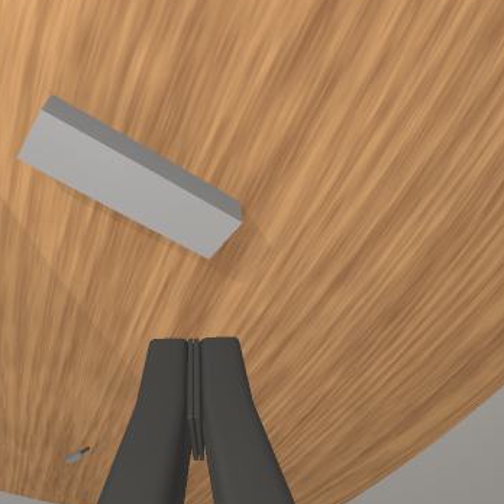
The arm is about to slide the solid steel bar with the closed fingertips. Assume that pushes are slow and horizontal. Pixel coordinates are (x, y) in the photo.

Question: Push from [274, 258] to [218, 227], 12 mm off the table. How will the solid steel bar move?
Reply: It slides along with almost no turn.

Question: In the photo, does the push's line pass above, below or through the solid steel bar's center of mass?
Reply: Through it

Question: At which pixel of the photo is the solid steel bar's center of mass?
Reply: [133, 180]

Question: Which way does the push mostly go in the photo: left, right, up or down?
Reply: left
